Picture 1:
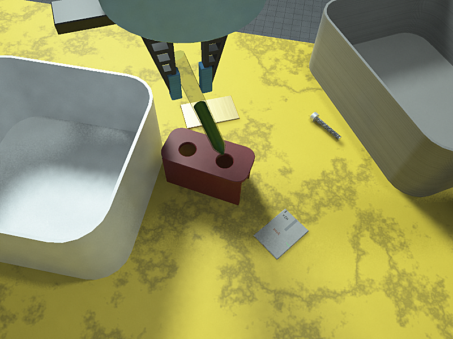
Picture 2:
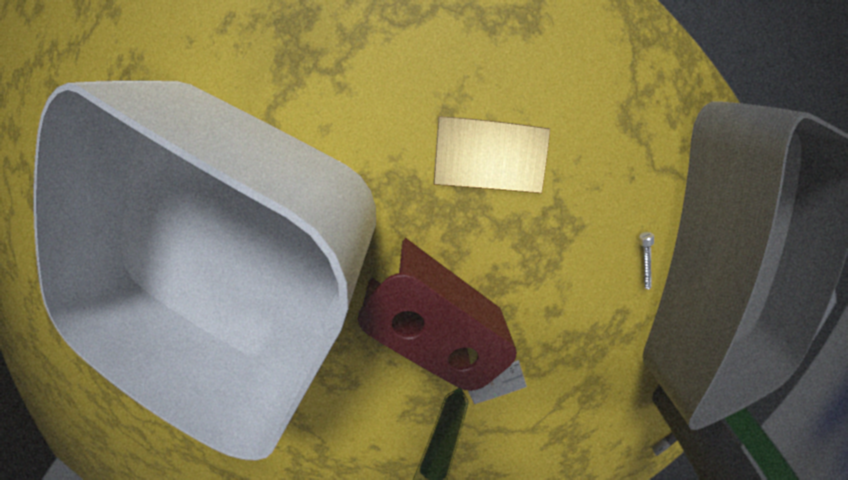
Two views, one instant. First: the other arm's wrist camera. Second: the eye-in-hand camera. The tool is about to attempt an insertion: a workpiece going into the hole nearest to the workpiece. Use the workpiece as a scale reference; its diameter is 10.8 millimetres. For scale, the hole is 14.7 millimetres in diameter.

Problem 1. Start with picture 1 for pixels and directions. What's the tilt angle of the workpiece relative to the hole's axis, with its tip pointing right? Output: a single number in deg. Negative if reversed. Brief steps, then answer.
Tip at (222, 154)
50 mm back along its center line: (201, 108)
If it were straight, that would be at (224, 112)
The difference has a component of 23.7 px left
At about 1.44 px/mm, that's 23.7 / 1.44 = 16.5 mm
Its tail end leans asin(16.5 / 50) = 19° that way, so its tip points right
Final answer: 19

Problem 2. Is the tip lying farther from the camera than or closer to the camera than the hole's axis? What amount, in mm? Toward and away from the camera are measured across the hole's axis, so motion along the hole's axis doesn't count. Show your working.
Picture 1: tip at (222, 154), hole at (224, 160)
Picture 2: tip at (459, 390), hole at (463, 359)
Let g be the gap along the axis, d the offset away from picture 1's camera, and s the offset to the right in picture 1
s ≈ -1.7 mm
In picture 1 it looks 5.3 mm out along the axis: 0.56 g + 0.83 d = 5.3
In picture 2 it looks 13.6 mm out along the axis: 0.68 g - 0.62 d + 0.39 s = 13.6
Solving: g = 16.6 mm, d = -4.8 mm
Final answer: 4.8 mm closer

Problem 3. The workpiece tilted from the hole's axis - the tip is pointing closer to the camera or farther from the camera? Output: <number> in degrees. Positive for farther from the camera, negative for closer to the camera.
-7
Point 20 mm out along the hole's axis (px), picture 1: (225, 146)
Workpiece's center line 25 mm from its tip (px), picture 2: (449, 423)
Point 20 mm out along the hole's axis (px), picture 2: (468, 389)
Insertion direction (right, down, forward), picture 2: [0.00, -0.36, 0.93]
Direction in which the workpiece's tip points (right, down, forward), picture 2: [0.27, -0.12, 0.96]
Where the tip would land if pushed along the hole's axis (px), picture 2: (456, 365)
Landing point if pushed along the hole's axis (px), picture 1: (222, 165)

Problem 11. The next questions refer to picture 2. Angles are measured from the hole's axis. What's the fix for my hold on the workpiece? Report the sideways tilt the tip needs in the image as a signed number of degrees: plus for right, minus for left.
-13°
